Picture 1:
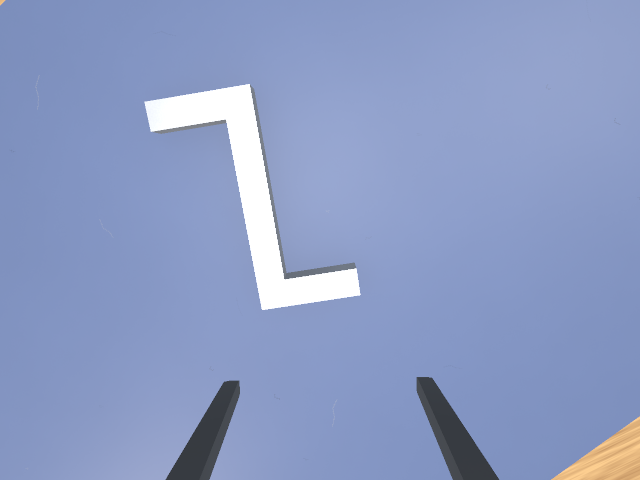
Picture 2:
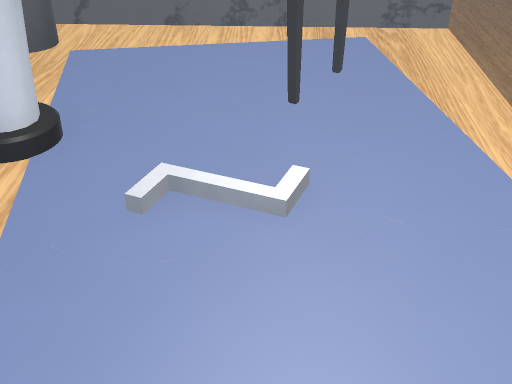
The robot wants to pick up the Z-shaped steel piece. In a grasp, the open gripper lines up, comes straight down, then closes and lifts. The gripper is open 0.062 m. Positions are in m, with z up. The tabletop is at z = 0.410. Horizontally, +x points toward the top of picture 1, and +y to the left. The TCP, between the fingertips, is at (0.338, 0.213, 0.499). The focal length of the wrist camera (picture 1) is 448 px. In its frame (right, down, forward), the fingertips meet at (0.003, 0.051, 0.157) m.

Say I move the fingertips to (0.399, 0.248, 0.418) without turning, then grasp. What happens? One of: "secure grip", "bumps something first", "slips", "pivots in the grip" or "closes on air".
secure grip
